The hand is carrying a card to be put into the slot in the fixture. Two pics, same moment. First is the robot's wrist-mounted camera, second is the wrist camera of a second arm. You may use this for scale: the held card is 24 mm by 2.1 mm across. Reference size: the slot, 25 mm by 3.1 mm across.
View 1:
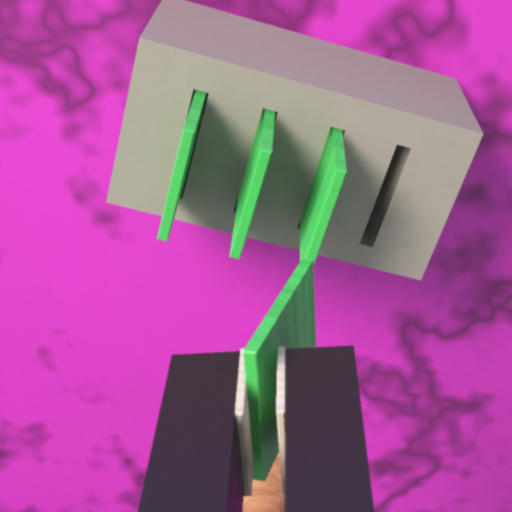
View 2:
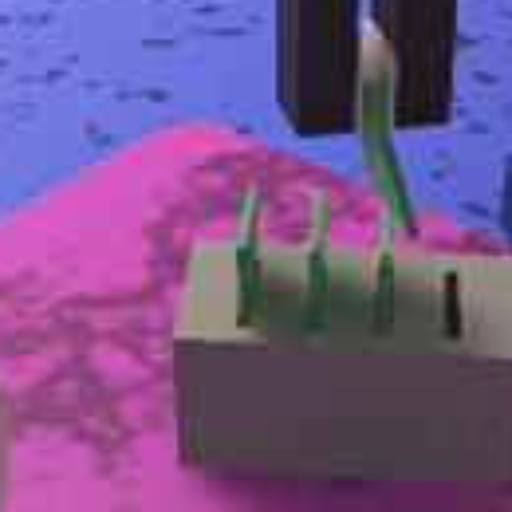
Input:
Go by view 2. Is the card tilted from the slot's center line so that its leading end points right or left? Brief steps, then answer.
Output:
Leading end at [396, 212]
20 mm back along its center line: [370, 124]
If it were straight, that would be at [401, 121]
The difference has a component of 31.3 px left
At about 5.37 px/mm, that's 31.3 / 5.37 = 5.8 mm
Its back end leans asin(5.8 / 20) = 17° that way, so its leading end points right
So: Right
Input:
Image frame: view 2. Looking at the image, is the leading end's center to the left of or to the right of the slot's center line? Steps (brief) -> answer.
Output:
Leading end at [396, 212], slot at [452, 304]
Gap along the axis ≈ 30.2 mm
Pushed straight in, it lands at [389, 337]
Its miss has a component of 60.5 px left
Scale that way ≈ 4.81 px/mm
Offset = 60.5 / 4.81 = 12.6 mm
So: Left
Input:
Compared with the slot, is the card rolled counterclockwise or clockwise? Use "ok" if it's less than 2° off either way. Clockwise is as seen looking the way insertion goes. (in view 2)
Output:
Counterclockwise
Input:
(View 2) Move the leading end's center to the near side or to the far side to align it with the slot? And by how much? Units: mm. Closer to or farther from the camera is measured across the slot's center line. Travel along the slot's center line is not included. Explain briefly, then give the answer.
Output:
View 2: leading end at [396, 212], slot at [452, 304]
View 1: leading end at [310, 315], slot at [384, 197]
Let g be the gap along the axis, d the offset away from view 2's camera, and s the offset to the right in view 2
s ≈ -12.6 mm
In view 2 it looks 16.7 mm out along the axis: 0.82 g + 0.57 d + 0.01 s = 16.7
In view 1 it looks 19.1 mm out along the axis: 0.47 g - 0.76 d + 0.45 s = 19.1
Solving: g = 30.2 mm, d = -13.9 mm
So: Far side, 13.9 mm
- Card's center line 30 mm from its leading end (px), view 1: [258, 411]
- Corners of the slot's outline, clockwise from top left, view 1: [396, 144], [411, 148], [372, 247], [359, 244]
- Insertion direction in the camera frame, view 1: [-0.02, -0.47, 0.88]
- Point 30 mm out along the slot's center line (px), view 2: [462, 182]
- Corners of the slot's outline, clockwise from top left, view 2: [444, 270], [459, 271], [460, 339], [444, 338]
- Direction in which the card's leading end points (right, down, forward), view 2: [0.31, 0.71, 0.63]
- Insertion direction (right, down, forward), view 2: [0.02, 0.72, 0.69]
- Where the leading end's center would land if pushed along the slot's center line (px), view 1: [308, 235]
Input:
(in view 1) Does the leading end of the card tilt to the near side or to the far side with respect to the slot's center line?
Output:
Far side
